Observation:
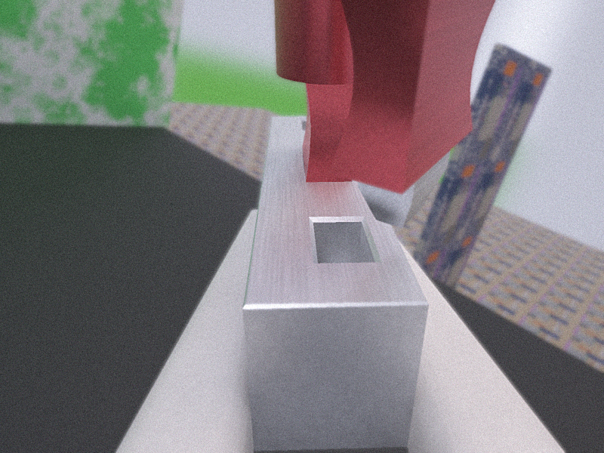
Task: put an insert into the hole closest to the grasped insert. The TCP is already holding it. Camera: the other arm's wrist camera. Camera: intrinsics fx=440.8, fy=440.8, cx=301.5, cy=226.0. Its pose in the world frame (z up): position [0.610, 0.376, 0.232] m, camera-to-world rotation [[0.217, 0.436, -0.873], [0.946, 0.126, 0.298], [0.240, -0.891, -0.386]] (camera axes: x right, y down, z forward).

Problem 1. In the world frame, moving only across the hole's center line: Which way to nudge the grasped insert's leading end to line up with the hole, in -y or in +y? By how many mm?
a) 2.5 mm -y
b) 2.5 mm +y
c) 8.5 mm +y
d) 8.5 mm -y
d

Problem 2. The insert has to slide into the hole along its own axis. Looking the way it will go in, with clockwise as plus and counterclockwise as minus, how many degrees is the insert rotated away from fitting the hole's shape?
+36.4°

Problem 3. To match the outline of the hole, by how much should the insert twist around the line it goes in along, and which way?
Anticlockwise, 36.4°.

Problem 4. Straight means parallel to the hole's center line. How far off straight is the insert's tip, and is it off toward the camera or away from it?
4.9°, away from the camera

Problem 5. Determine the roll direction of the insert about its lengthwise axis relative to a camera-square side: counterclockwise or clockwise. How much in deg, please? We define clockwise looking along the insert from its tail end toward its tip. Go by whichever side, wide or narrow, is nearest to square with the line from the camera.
clockwise, 20.2 degrees

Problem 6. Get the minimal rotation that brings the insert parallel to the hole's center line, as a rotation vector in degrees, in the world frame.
[0, -5, -1]

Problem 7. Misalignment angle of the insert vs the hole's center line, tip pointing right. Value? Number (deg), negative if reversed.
-1.6

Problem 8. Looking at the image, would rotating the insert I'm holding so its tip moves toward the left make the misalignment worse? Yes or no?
Yes

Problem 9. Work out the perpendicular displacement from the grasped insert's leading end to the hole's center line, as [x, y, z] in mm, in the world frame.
[-4.6, -8.5, -2.2]

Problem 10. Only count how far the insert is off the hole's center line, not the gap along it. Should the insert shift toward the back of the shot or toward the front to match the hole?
Toward the back

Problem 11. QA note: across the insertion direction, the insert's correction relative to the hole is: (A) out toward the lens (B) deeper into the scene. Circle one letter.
B

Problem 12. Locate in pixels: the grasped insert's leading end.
[399, 214]

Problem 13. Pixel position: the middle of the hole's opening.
[341, 237]

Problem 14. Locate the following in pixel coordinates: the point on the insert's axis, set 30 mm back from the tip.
[426, 26]

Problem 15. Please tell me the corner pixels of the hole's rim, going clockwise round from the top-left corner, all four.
[313, 218], [361, 217], [376, 259], [318, 260]

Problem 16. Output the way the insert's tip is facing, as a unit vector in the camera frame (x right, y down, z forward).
[-0.01, 0.85, 0.53]

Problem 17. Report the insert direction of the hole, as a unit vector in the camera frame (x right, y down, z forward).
[0.00, 0.89, 0.45]

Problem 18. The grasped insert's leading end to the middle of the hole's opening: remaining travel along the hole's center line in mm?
5.9 mm

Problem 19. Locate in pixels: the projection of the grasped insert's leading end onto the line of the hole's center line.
[343, 208]

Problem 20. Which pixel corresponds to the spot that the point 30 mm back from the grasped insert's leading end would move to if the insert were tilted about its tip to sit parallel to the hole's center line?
[418, 25]

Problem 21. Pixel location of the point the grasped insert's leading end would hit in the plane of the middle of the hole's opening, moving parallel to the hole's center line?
[396, 243]
